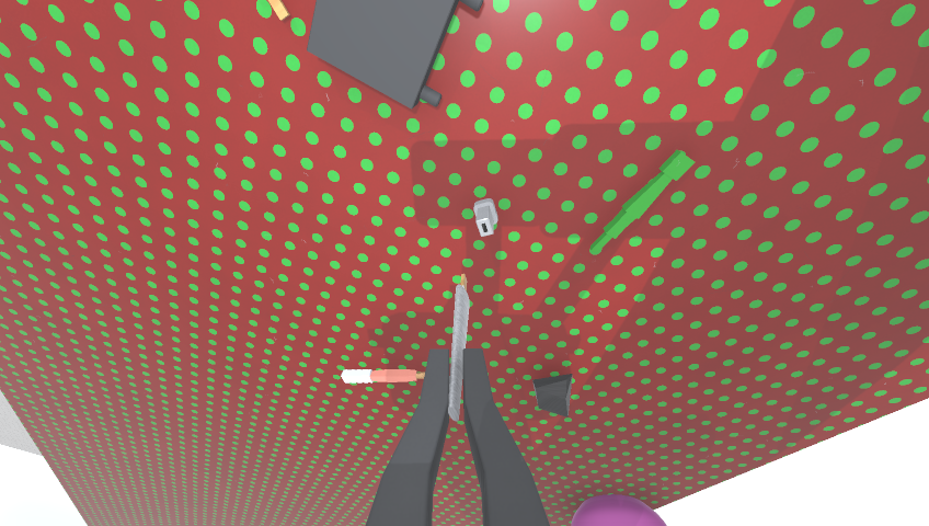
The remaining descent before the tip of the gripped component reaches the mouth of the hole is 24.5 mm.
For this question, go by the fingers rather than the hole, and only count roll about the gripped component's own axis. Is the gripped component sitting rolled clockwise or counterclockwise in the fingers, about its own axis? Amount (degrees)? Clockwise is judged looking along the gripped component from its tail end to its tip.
Unclear from this view: somewhere between 8.0° clockwise and 25.0° counterclockwise. I'd look again from closer, or from another side.

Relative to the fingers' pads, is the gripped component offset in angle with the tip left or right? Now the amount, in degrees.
right, 4.3°

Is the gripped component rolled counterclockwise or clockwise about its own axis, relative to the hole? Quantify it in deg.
Can't tell exactly from this view: probably between 26.0° clockwise and 7.0° counterclockwise. I'd look again from closer, or from another side.

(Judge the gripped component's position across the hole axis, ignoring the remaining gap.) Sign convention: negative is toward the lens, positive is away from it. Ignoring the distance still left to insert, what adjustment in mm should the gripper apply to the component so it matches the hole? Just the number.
-12.5

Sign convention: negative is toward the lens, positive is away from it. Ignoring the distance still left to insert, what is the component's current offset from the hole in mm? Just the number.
12.5

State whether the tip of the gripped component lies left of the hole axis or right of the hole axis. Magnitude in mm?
left, 6.6 mm

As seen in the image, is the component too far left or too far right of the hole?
Too far left

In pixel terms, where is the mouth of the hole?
(484, 227)

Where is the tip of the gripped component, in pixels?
(464, 277)

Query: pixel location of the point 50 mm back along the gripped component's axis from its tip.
(456, 373)

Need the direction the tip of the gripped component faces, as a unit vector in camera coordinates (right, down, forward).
[0.06, -0.55, 0.83]

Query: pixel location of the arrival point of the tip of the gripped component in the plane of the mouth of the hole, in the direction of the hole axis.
(468, 248)

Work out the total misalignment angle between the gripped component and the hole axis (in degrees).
2.5°
